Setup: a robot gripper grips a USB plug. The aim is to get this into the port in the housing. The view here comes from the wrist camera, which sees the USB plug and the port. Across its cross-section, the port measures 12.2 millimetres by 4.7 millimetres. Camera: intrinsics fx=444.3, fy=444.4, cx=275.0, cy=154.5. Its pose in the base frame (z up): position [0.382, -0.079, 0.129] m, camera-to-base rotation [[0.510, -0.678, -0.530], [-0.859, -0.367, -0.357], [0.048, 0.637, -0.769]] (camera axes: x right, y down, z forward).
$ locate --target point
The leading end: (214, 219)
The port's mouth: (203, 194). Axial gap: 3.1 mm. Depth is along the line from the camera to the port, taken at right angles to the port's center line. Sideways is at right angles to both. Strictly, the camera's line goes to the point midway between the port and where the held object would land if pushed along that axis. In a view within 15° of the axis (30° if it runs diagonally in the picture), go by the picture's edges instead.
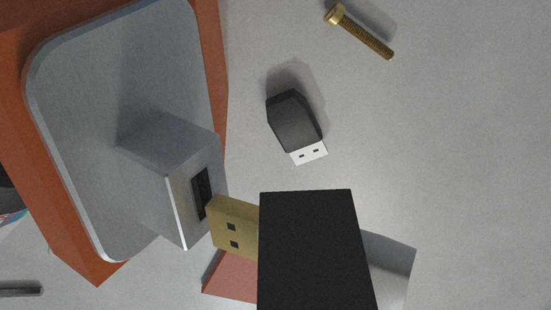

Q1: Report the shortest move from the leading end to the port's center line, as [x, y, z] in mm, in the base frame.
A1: [4.3, 2.1, -0.8]

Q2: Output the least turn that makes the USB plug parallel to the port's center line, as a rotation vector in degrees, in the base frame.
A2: [-9, -7, -1]

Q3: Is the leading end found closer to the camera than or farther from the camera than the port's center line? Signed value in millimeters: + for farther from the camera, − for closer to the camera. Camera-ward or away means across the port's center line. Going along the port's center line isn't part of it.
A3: 3.5

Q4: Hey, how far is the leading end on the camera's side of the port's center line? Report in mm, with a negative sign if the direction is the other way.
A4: -3.5

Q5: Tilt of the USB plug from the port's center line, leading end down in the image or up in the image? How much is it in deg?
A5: down, 9.8°

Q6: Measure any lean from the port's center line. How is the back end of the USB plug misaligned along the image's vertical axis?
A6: Tilted up

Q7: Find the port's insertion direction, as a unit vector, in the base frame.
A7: [-0.43, 0.65, -0.62]

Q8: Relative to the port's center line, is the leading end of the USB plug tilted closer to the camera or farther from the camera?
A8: closer

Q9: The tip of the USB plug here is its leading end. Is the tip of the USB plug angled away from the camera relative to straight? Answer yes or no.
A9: no

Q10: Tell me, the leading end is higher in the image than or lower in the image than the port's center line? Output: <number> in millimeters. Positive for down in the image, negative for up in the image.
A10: 3.4

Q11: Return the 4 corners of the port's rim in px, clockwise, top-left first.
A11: (190, 179), (206, 165), (214, 208), (199, 222)

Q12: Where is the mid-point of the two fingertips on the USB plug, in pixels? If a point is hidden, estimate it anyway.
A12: (305, 232)

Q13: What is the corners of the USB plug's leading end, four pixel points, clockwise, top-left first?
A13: (215, 191), (223, 231), (212, 246), (203, 206)

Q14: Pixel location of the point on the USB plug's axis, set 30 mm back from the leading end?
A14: (355, 265)

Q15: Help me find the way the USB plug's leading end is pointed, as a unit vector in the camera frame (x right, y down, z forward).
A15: [-0.91, -0.23, 0.36]

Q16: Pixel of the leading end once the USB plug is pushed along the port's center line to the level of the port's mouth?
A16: (203, 213)

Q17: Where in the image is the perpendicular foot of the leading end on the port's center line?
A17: (214, 200)
